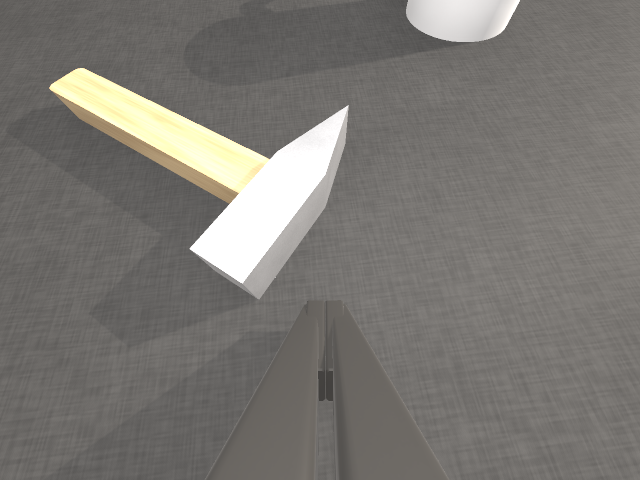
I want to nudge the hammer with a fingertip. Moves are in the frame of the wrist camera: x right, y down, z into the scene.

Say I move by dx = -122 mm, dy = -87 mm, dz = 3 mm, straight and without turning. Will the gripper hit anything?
Yes

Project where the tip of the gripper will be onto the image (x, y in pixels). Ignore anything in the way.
(42, 110)

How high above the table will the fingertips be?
46 mm

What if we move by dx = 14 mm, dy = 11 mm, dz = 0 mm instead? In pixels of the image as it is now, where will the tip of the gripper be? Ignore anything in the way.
(357, 339)

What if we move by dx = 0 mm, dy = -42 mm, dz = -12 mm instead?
(325, 209)
